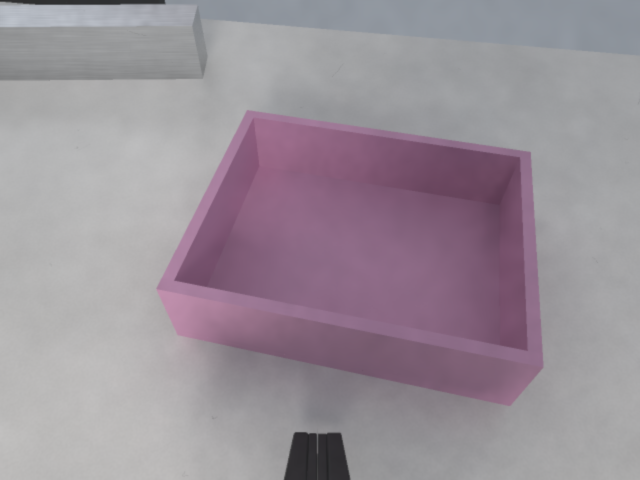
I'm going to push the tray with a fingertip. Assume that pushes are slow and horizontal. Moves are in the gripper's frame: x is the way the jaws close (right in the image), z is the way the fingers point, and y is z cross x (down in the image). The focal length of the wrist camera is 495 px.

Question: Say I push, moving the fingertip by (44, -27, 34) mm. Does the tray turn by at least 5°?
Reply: Yes.

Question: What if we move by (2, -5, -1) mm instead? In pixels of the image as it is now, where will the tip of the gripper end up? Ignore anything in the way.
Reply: (325, 433)
